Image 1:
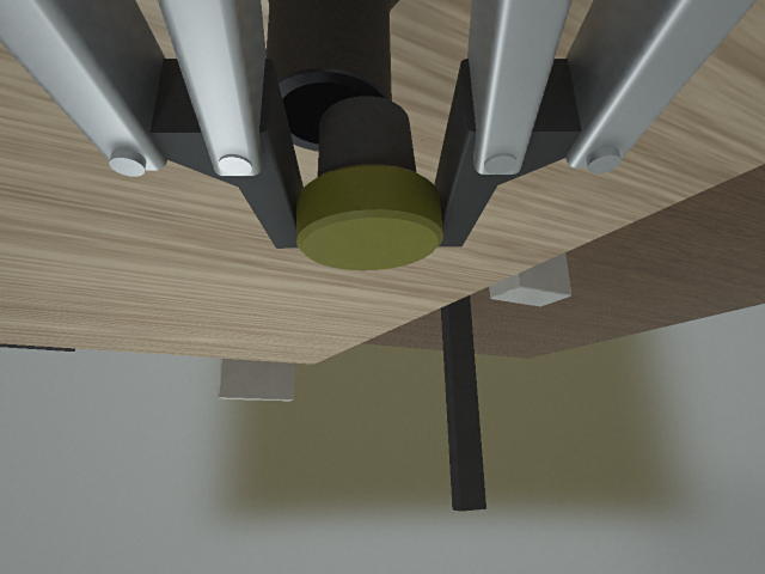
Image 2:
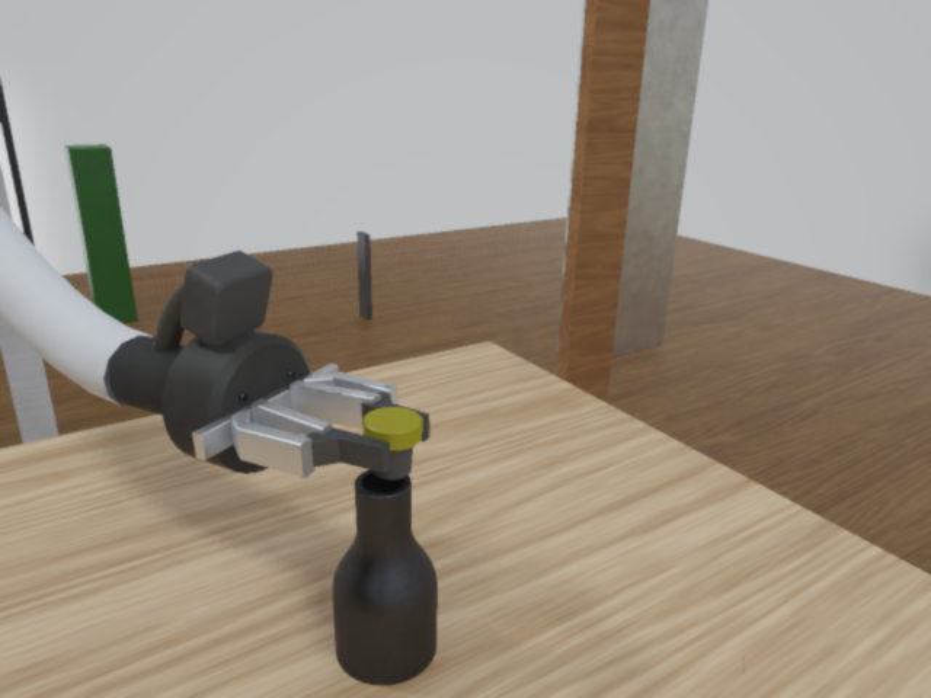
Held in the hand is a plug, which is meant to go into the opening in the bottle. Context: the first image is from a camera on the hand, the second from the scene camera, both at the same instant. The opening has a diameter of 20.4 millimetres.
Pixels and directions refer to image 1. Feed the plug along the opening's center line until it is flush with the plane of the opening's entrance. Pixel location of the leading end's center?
(364, 116)

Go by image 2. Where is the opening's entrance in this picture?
(383, 481)

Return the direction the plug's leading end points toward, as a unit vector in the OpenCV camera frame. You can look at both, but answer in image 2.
[-0.05, 0.94, 0.34]

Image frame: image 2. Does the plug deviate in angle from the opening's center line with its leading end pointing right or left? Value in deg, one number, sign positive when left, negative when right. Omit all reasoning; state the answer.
2

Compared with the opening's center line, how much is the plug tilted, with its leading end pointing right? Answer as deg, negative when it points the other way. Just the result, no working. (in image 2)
-2

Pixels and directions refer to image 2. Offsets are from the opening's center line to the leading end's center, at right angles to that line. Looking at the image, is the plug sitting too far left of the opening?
No

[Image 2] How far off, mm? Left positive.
-4.4 mm

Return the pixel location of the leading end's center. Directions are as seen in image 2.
(392, 469)

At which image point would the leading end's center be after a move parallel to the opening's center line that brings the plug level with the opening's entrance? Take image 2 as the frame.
(392, 473)

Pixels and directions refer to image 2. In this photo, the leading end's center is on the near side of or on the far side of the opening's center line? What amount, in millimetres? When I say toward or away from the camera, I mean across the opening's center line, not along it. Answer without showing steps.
far side, 6.2 mm

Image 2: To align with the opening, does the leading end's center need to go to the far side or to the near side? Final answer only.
near side

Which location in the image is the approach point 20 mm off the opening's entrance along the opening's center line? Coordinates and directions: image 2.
(382, 444)

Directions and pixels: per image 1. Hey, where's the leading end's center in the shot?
(364, 126)

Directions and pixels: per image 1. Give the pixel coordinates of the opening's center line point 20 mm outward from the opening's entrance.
(326, 202)

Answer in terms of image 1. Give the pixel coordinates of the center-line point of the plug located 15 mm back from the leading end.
(367, 190)

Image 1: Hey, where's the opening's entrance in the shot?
(328, 116)

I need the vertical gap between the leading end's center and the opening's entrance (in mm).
2.3 mm
